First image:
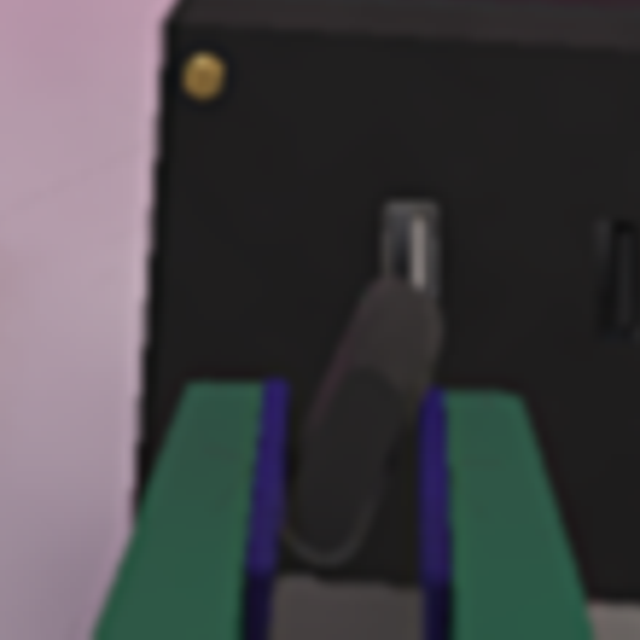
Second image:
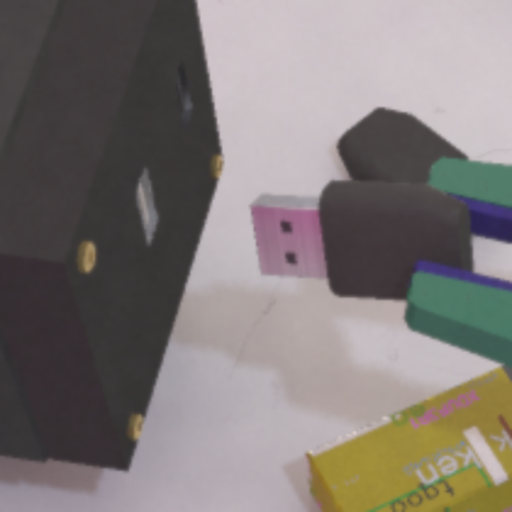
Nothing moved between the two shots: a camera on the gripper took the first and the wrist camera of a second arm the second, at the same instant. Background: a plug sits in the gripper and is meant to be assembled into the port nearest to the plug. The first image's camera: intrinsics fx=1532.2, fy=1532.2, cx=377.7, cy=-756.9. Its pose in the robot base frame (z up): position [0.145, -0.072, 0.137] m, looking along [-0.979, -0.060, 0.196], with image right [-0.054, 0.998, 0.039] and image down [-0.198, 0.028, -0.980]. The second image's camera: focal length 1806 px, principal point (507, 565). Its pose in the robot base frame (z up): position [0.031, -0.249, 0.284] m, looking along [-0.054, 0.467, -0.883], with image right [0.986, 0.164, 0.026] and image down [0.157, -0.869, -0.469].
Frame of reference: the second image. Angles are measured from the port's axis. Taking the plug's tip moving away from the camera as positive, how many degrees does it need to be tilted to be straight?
-11°

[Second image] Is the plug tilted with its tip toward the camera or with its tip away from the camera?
It's tilted 11° with its tip away from the camera.

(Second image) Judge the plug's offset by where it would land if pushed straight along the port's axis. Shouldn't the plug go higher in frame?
Yes

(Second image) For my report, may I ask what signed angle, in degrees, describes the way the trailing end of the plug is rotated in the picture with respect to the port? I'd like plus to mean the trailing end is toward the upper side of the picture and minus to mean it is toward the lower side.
+5°

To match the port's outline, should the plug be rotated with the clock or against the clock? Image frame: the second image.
against

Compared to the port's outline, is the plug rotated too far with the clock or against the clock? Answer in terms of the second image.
with

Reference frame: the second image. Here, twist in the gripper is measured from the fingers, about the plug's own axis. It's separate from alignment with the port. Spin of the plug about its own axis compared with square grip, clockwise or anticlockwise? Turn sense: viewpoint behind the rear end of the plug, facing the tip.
clockwise

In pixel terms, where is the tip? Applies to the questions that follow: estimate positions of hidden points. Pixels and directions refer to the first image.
(383, 351)

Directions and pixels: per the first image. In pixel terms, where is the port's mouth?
(409, 267)

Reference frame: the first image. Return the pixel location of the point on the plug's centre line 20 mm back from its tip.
(362, 409)

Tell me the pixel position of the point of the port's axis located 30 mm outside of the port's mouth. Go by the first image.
(399, 412)

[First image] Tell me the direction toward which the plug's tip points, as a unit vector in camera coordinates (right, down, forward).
[0.10, 0.40, 0.91]

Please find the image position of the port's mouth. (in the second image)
(146, 206)

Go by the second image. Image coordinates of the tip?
(260, 234)

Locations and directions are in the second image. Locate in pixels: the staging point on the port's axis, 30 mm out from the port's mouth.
(333, 234)

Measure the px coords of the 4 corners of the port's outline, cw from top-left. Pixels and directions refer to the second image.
(144, 169), (156, 219), (148, 243), (136, 193)

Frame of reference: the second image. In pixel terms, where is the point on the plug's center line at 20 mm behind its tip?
(380, 241)

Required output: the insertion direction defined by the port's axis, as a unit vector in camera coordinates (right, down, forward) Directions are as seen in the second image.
[-0.99, -0.16, 0.05]

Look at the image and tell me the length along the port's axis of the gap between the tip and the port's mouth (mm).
18.8

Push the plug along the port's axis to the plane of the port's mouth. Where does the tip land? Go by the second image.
(143, 217)

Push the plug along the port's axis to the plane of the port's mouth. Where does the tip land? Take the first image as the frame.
(392, 267)

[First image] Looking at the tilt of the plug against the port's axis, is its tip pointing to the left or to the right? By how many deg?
4° right

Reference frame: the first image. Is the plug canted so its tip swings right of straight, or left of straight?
Right
